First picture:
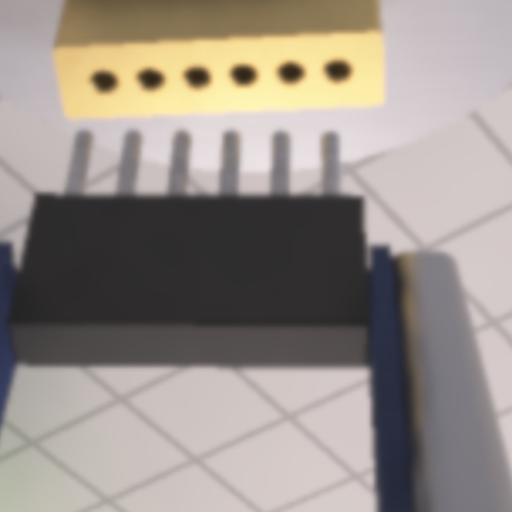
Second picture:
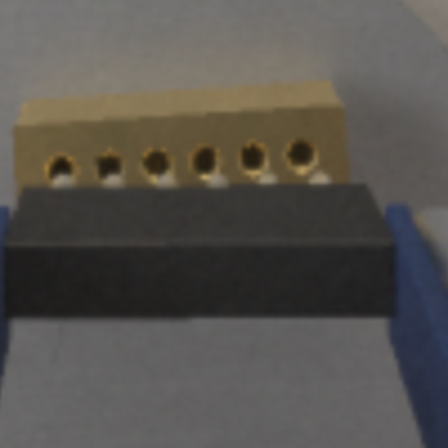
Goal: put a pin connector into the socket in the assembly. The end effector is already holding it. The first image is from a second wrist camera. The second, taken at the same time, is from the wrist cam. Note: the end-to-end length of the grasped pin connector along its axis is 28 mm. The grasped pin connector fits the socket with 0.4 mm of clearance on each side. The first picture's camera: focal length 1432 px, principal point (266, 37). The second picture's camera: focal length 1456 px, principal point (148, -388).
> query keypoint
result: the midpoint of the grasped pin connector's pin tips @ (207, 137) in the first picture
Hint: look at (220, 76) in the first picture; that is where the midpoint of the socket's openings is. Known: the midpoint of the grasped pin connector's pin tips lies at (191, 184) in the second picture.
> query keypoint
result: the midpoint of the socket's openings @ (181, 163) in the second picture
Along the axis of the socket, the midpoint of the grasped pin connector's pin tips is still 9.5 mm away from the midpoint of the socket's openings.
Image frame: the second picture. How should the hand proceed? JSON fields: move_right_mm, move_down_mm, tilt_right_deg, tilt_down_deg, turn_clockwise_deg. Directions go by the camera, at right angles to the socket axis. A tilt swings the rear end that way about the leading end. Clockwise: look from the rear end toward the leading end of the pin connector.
{"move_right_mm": -1.0, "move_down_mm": 0.4, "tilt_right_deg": 0, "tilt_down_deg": 0, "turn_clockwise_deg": -3}
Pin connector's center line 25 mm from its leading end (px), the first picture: (191, 321)
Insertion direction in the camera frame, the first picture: [0.01, -0.60, 0.80]
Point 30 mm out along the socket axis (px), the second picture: (184, 256)
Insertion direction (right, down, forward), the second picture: [0.01, 0.11, 0.99]
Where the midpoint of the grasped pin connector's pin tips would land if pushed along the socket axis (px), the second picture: (190, 159)
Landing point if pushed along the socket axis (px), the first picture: (211, 79)
